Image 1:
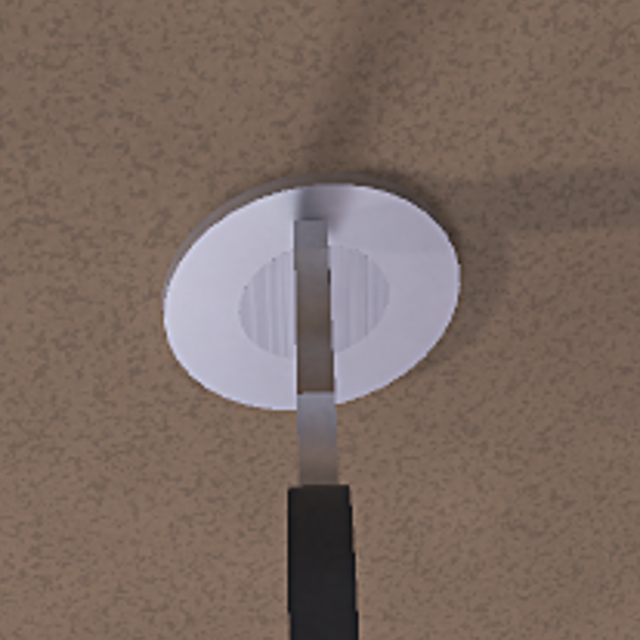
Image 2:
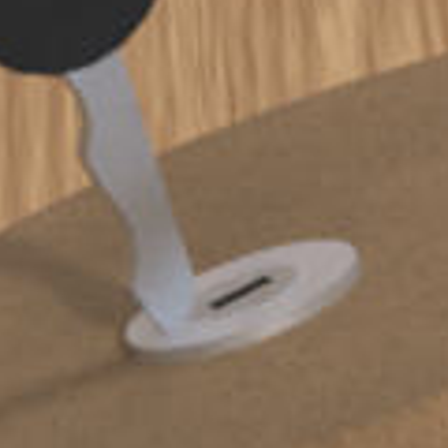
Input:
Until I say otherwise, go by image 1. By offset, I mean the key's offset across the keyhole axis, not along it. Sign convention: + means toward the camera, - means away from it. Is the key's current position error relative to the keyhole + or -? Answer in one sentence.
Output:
The error is +.

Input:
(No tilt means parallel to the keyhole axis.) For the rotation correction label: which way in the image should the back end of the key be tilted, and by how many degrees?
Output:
Right, 8°

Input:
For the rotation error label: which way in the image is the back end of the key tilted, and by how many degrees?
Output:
Left, 8°

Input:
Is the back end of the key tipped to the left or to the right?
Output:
left
